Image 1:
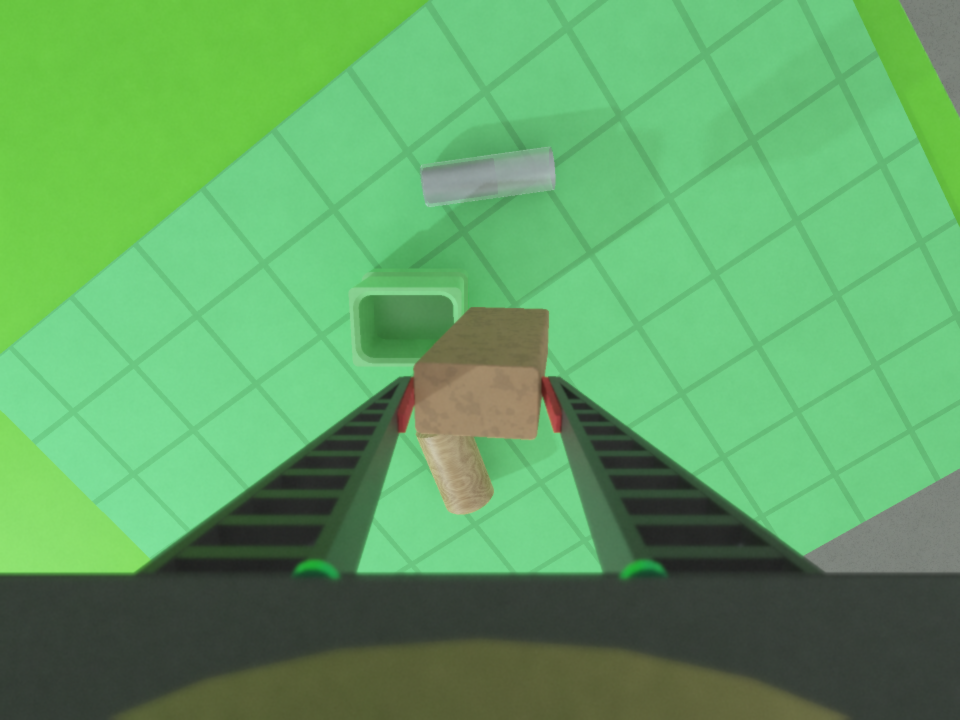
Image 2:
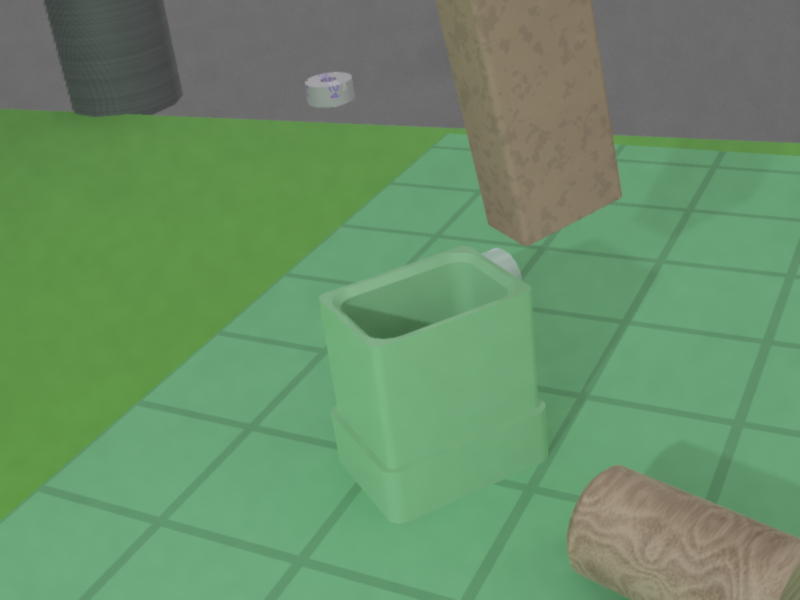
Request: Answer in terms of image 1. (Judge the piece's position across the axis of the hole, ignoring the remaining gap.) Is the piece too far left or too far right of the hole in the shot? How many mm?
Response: Right, 44.0 mm
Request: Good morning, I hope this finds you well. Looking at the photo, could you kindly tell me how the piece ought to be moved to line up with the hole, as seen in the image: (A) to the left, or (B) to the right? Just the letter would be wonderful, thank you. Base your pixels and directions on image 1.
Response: A
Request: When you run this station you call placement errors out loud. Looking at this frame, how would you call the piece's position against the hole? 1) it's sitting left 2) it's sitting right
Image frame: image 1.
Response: 2
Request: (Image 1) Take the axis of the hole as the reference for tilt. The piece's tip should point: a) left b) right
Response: a
